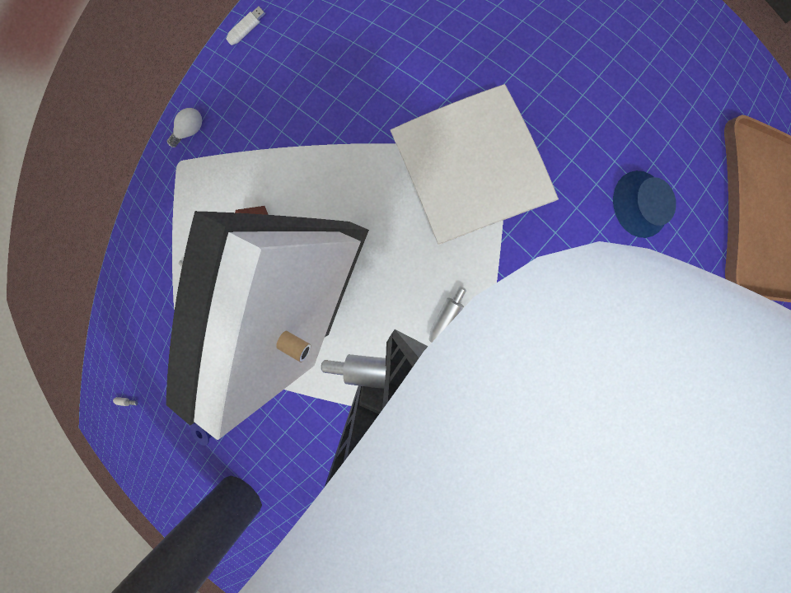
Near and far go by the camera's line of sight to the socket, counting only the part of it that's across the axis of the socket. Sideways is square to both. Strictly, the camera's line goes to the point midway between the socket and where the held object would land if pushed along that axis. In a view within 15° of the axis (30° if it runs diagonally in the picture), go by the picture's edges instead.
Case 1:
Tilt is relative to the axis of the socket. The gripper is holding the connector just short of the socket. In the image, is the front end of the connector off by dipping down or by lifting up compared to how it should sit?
down

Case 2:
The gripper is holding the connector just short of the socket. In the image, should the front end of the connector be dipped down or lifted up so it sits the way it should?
up

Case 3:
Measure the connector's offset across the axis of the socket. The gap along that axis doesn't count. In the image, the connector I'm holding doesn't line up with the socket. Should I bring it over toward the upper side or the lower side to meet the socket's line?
upper

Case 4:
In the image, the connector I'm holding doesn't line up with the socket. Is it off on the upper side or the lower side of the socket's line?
lower
